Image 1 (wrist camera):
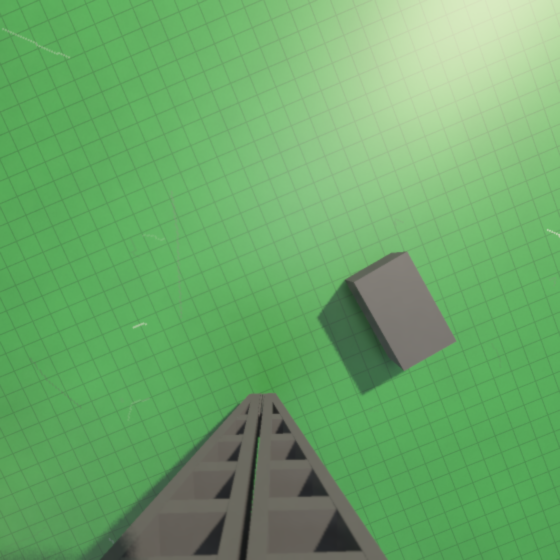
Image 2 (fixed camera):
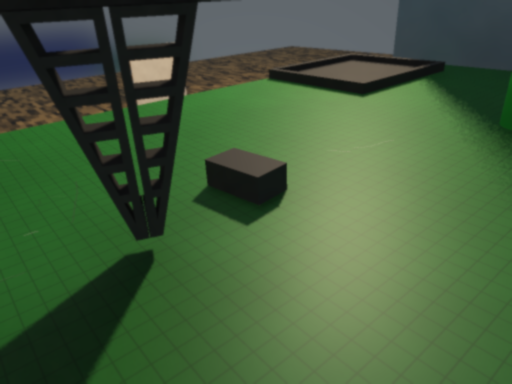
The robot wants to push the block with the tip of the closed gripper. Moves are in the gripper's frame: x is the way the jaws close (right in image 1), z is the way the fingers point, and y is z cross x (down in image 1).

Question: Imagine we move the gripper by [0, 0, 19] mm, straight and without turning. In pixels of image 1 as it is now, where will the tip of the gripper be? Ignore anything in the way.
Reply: [264, 384]

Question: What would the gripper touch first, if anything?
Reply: The table
